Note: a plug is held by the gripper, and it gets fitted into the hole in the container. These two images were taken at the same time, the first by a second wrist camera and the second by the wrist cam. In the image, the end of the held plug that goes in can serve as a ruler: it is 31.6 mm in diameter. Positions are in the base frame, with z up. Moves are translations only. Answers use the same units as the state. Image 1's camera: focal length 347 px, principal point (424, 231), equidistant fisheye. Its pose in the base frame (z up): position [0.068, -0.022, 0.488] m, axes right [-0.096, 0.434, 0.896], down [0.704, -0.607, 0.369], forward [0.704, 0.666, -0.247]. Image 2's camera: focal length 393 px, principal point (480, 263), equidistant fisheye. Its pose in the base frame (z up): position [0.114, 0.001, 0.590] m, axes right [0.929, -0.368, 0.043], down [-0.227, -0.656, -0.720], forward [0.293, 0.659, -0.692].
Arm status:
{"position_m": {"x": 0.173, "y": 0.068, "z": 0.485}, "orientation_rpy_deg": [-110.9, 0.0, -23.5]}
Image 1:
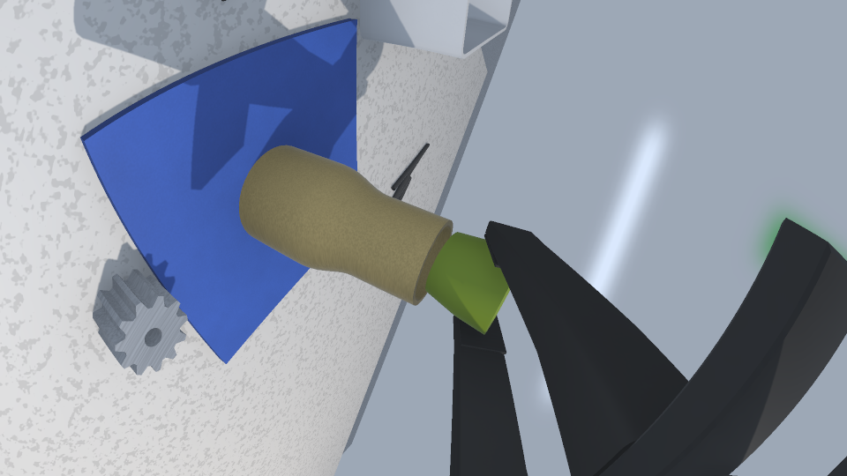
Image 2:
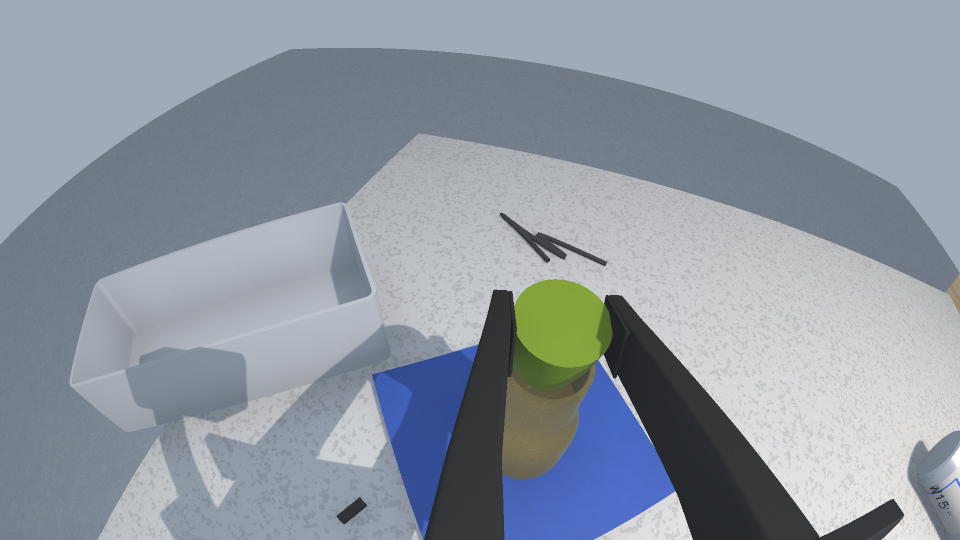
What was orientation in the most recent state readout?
[-110.9, 0.0, -23.5]
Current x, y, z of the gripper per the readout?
{"x": 0.173, "y": 0.068, "z": 0.485}
